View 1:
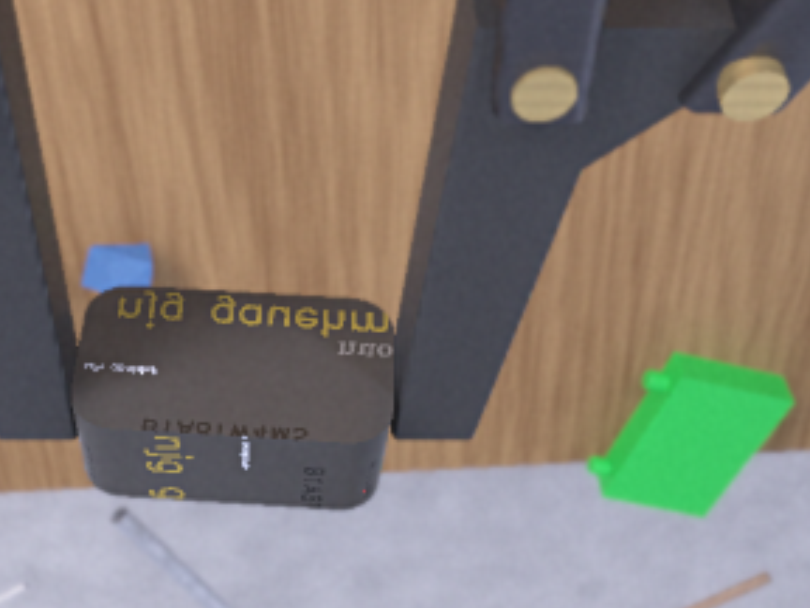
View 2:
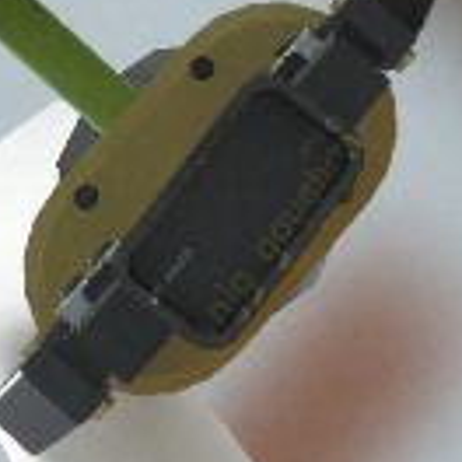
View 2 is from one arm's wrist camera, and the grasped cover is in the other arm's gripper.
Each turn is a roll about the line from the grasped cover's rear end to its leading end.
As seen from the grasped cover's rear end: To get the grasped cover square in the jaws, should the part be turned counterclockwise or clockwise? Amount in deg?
Counterclockwise, 4 deg
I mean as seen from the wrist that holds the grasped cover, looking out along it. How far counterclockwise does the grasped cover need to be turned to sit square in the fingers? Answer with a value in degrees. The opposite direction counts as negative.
4
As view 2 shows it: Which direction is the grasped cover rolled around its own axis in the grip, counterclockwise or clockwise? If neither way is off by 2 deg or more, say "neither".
Counterclockwise
